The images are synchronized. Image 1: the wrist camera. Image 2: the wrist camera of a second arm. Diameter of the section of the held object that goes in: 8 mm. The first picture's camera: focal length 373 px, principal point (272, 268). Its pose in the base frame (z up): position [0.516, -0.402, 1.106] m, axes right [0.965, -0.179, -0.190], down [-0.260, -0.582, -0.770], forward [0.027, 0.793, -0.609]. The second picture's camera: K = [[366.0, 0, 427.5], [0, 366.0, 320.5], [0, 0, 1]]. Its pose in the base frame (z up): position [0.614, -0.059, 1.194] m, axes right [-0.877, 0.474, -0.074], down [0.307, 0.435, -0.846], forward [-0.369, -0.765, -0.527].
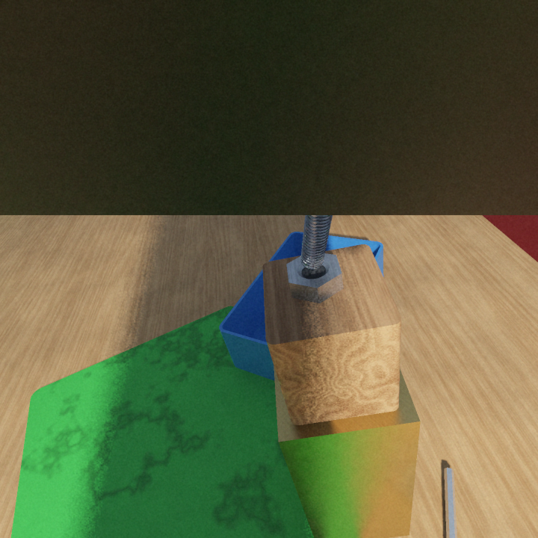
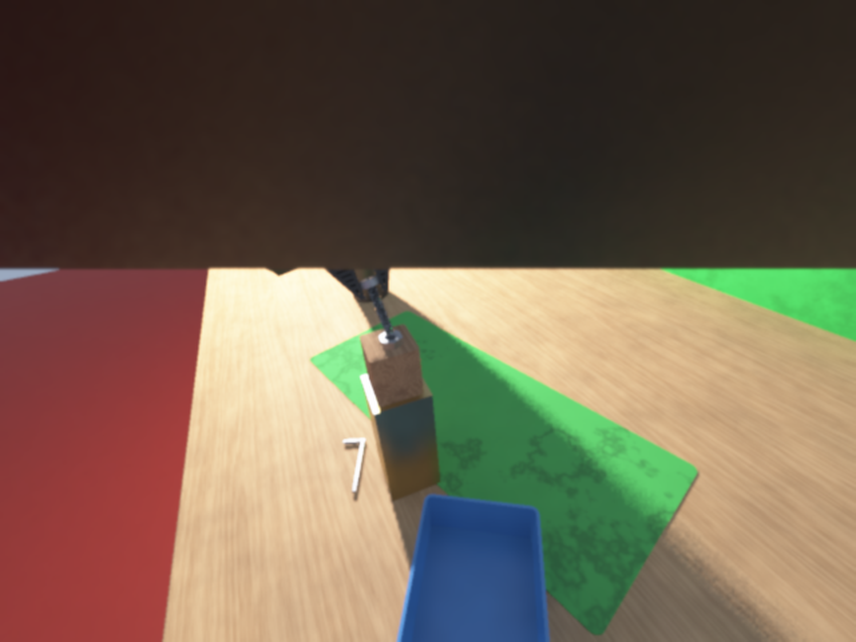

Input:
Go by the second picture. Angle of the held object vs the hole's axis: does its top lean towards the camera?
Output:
no
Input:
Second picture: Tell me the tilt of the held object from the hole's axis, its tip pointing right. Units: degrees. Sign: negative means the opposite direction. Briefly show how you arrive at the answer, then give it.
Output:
Tip at (390, 333)
30 mm back along its center line: (376, 300)
If it were straight, that would be at (385, 301)
The difference has a component of 8.5 px left
At about 1.27 px/mm, that's 8.5 / 1.27 = 6.7 mm
Its top leans asin(6.7 / 30) = 13° that way, so its tip points right
Answer: +13
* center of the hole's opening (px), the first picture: (313, 268)
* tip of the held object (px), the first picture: (311, 260)
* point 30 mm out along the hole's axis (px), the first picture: (300, 191)
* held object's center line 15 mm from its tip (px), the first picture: (316, 232)
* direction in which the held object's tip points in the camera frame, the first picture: [0.00, 0.55, 0.83]
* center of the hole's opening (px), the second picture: (390, 336)
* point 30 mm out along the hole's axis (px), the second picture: (385, 305)
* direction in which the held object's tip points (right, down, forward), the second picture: [0.34, 0.90, 0.28]
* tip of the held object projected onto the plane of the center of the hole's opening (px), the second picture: (390, 336)
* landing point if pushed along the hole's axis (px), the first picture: (313, 268)
